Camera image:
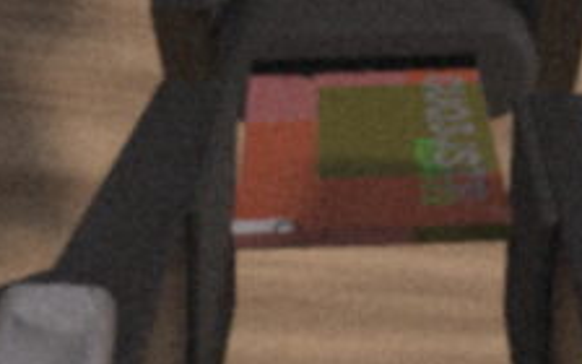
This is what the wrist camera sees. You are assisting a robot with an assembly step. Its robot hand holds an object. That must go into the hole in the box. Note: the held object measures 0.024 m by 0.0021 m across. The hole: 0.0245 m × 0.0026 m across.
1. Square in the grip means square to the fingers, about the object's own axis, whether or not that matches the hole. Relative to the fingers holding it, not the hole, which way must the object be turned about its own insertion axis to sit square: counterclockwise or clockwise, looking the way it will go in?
Clockwise
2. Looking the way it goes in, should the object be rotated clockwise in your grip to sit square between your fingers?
Yes
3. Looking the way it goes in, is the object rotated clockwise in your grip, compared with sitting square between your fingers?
No
